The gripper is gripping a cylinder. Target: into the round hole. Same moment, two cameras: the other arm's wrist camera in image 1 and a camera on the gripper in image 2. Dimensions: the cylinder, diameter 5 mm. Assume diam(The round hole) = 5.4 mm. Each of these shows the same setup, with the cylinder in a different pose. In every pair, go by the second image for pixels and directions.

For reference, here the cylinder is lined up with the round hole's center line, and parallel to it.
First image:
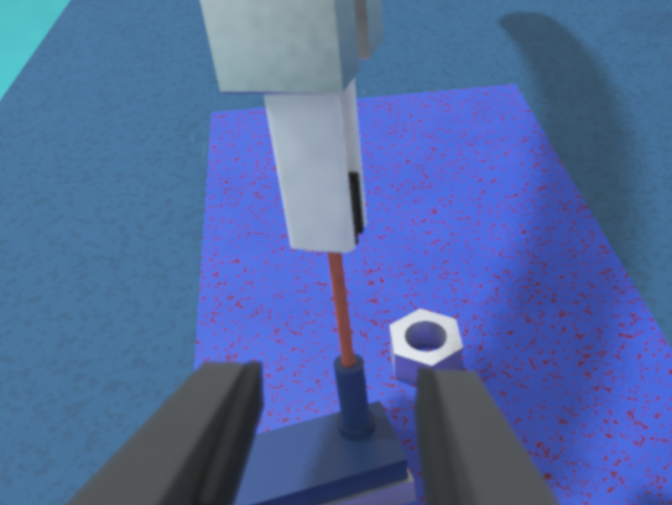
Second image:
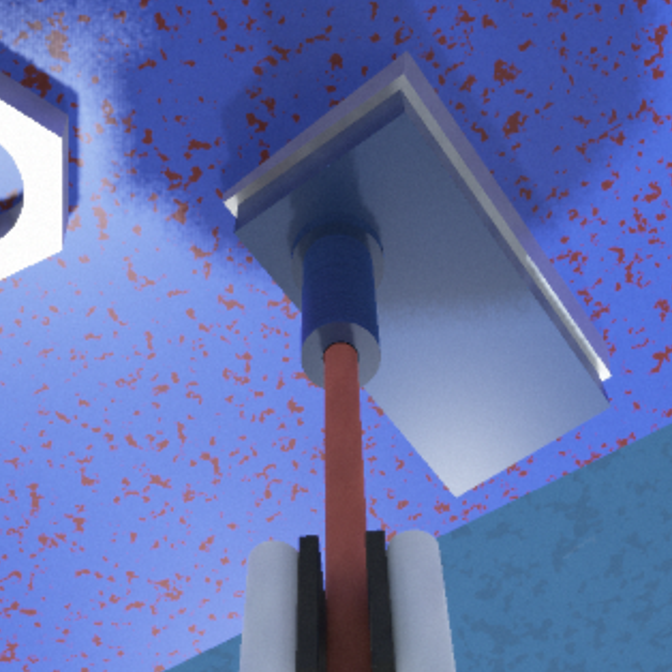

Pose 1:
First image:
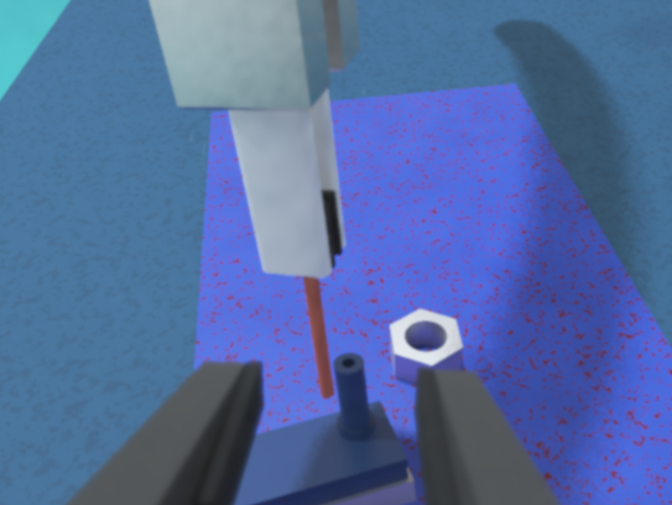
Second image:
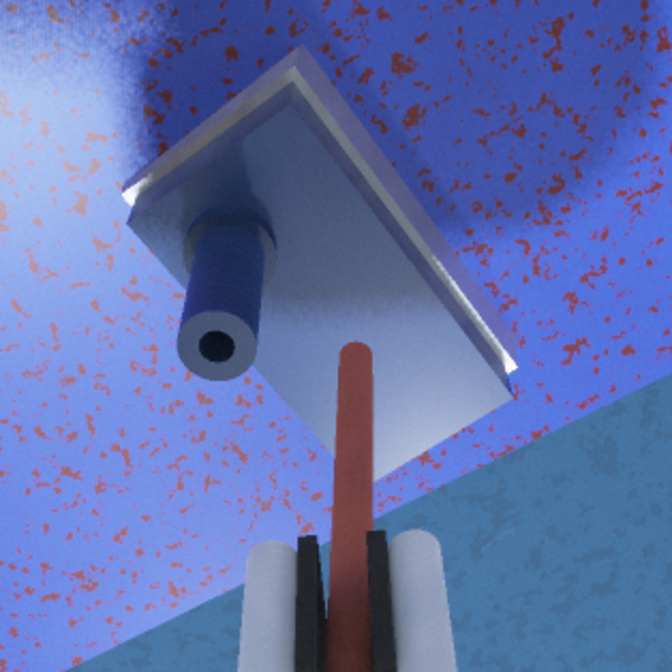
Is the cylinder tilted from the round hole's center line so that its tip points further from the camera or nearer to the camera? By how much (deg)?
0 degrees
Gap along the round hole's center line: 3 mm
